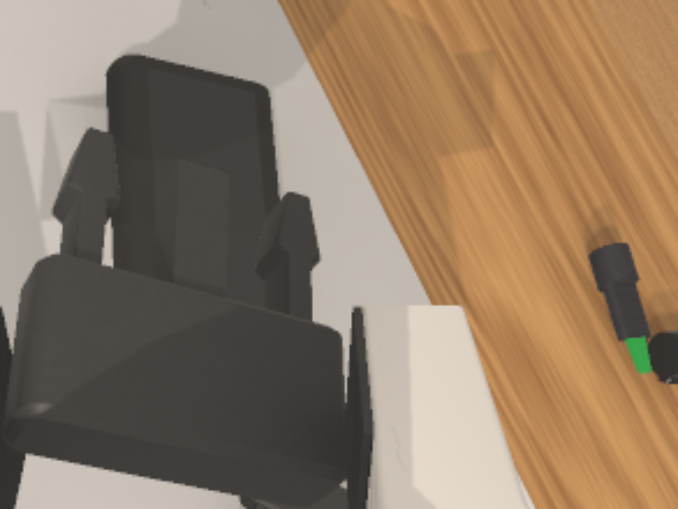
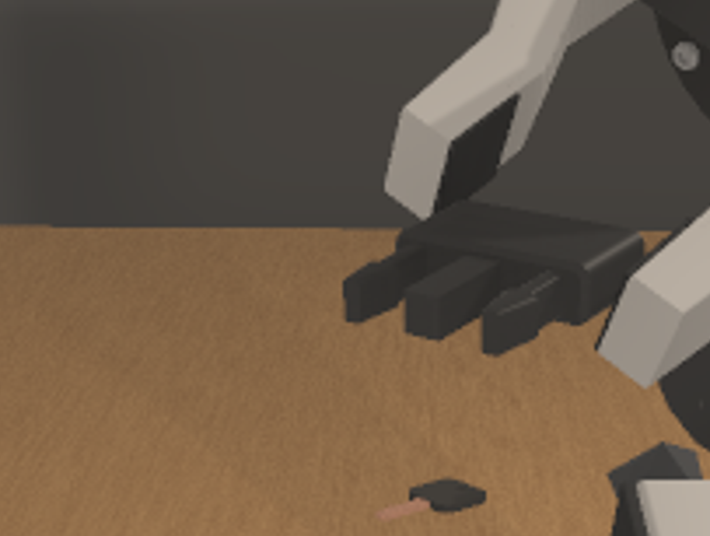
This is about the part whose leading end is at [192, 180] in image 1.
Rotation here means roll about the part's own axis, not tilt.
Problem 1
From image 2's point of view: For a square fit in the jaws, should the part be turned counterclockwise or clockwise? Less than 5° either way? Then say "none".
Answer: Clockwise

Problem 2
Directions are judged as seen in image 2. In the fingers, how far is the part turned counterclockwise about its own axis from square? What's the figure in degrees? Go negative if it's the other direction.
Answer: 26

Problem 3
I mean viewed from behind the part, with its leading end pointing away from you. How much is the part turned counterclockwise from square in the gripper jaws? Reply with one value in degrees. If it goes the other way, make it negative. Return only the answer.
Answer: -26
